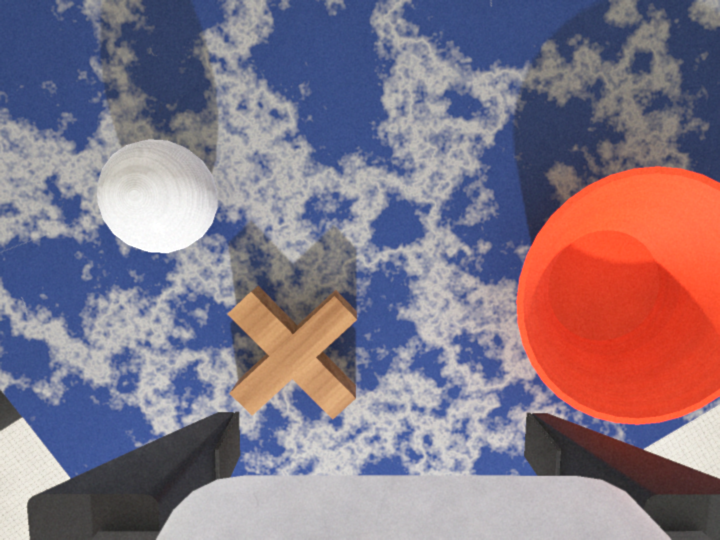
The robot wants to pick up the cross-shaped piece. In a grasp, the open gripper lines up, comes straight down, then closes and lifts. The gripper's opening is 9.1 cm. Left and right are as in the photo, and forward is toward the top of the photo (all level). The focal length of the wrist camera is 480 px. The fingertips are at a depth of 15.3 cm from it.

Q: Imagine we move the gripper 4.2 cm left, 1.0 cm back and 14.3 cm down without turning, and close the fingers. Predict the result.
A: It's held firmly, and lifts cleanly.
